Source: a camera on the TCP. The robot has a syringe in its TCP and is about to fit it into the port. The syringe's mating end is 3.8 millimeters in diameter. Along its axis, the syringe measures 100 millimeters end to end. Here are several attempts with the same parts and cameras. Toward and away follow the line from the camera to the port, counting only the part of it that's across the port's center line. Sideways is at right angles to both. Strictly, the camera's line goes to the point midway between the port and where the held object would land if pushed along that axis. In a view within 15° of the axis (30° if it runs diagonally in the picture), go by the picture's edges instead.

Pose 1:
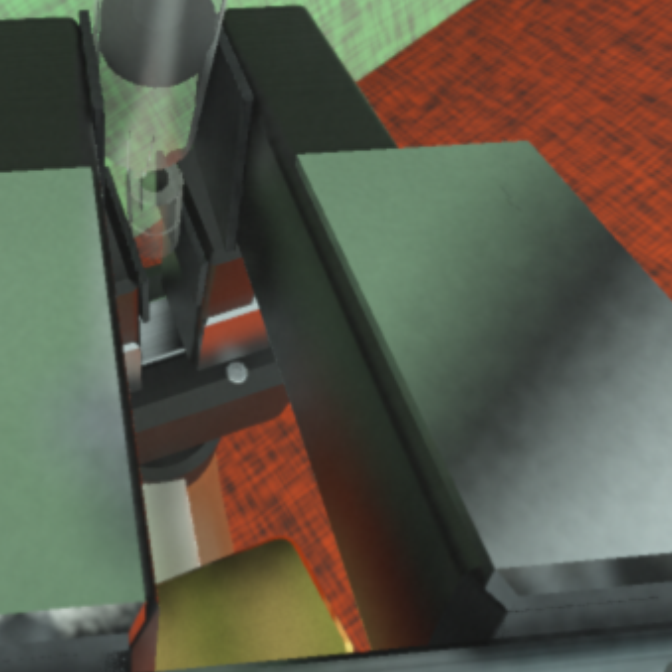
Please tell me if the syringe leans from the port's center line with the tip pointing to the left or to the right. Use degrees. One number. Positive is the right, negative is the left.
-4
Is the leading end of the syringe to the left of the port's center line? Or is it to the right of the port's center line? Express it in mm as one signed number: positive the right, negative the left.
-2.7
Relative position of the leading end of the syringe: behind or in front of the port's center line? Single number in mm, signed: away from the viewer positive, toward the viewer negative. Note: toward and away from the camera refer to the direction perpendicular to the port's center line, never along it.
-1.5
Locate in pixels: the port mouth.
(154, 178)

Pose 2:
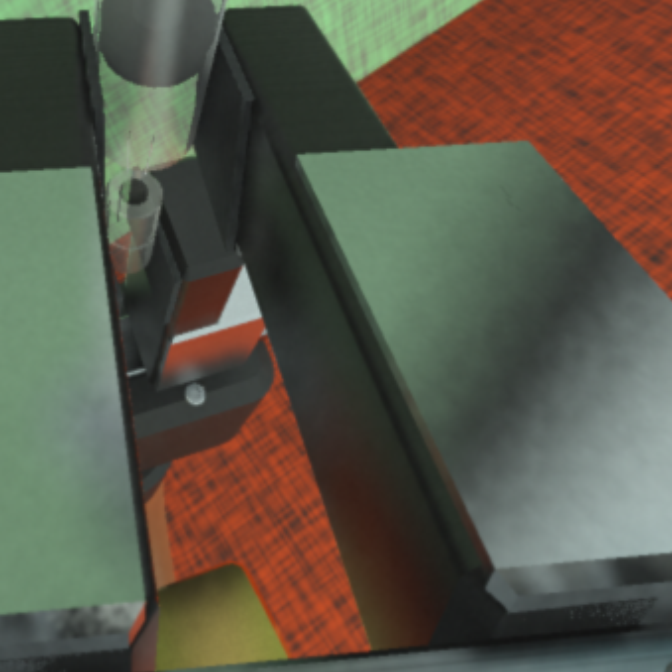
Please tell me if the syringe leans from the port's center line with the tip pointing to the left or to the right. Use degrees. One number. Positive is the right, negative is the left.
0
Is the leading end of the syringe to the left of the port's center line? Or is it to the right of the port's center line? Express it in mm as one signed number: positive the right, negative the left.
0.0
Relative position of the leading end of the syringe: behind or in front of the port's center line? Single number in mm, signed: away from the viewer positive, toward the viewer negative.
0.0
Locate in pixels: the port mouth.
(134, 191)

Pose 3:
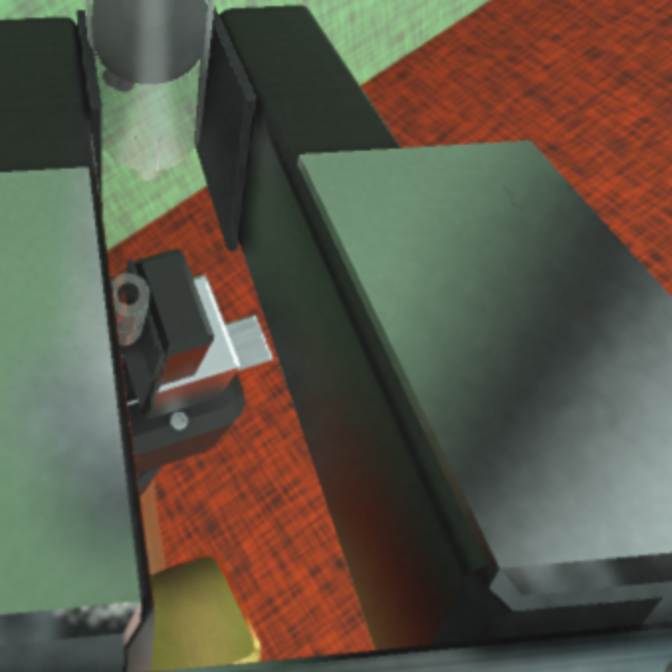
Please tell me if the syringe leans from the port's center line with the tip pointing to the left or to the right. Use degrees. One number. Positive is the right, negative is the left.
5
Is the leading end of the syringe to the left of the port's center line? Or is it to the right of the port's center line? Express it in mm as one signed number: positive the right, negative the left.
-0.4
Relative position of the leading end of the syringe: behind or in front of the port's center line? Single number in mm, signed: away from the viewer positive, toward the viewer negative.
0.2
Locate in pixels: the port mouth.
(128, 293)

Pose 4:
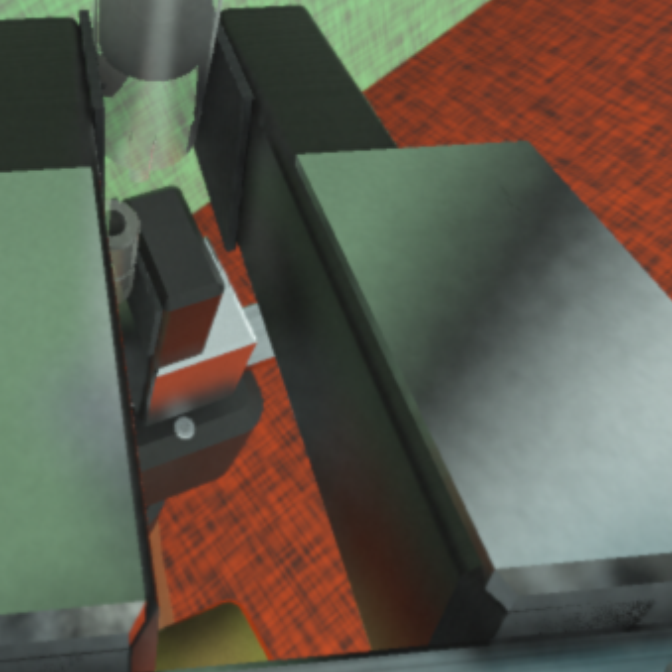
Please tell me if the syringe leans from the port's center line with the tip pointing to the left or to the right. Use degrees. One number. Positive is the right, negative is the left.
0
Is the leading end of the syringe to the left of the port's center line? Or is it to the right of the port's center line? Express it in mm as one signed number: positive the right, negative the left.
3.6
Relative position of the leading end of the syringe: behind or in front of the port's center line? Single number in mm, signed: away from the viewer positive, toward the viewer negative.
2.4
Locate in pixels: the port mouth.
(111, 223)

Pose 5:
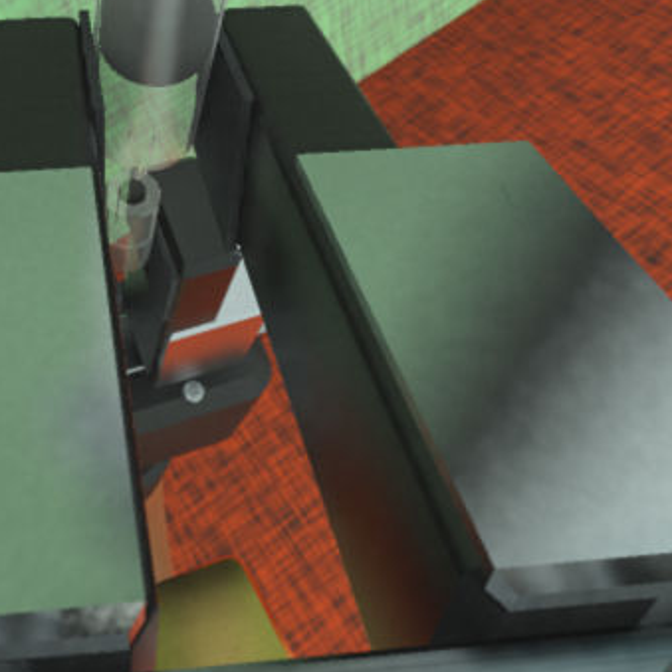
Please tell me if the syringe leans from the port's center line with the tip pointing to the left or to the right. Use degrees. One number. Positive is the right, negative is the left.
0
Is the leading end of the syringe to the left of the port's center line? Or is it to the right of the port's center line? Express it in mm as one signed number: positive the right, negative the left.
0.3
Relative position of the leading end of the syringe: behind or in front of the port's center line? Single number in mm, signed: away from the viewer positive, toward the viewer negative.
-1.7
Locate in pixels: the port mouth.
(132, 191)

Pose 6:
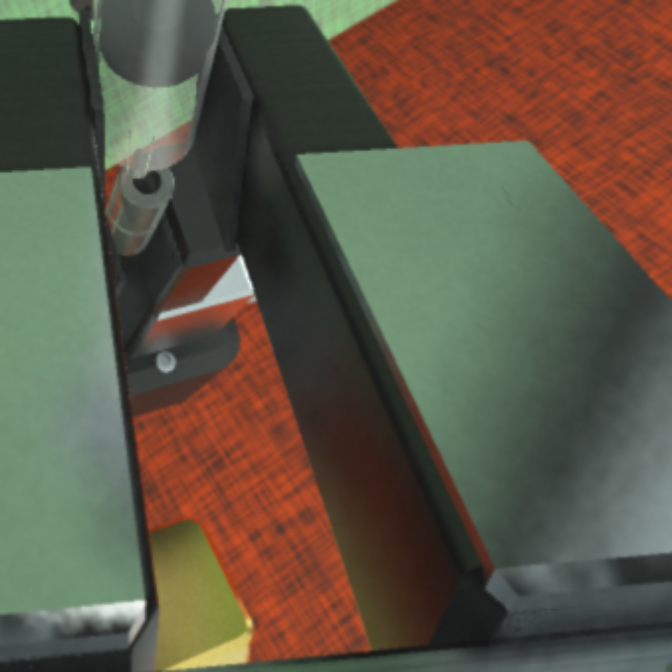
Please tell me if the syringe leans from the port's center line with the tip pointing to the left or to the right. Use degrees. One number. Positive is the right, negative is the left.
7
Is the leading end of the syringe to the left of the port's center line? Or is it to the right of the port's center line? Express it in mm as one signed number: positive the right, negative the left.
-2.1
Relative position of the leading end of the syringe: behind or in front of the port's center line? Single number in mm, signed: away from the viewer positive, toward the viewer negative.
-1.9
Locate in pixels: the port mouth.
(146, 180)

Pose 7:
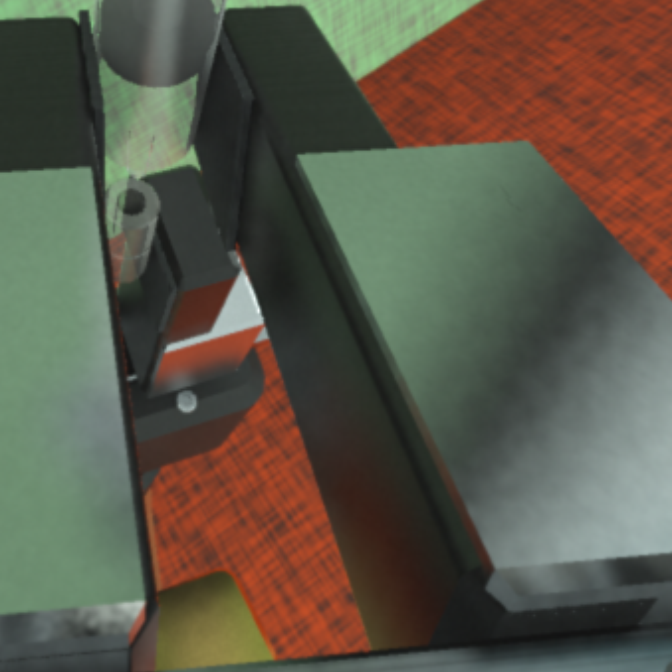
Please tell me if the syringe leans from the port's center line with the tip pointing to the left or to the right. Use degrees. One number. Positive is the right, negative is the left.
1
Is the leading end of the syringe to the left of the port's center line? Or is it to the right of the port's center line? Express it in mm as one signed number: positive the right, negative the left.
0.0
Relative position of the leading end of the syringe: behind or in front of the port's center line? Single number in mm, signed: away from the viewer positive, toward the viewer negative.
1.3
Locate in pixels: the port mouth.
(131, 202)

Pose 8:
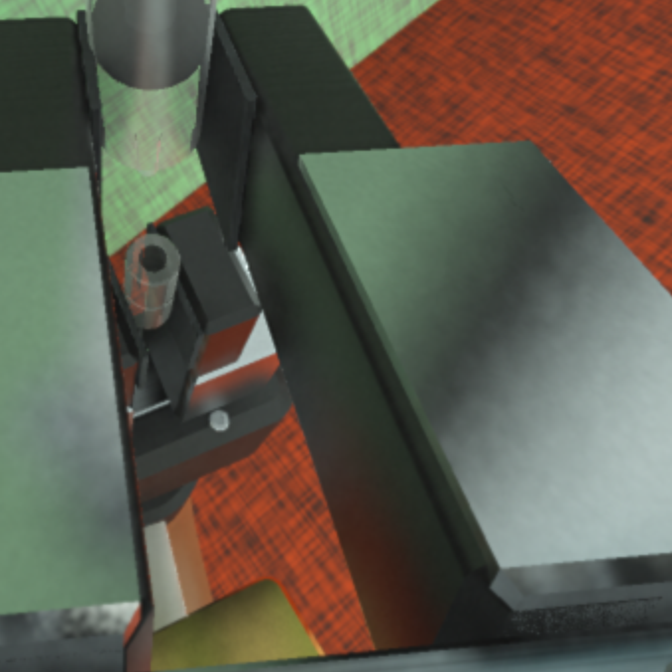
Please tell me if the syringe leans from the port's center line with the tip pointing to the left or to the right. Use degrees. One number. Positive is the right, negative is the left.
2
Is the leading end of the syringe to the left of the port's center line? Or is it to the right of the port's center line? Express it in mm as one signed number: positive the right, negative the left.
-2.4
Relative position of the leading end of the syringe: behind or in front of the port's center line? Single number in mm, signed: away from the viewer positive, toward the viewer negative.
6.7
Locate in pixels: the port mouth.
(152, 258)
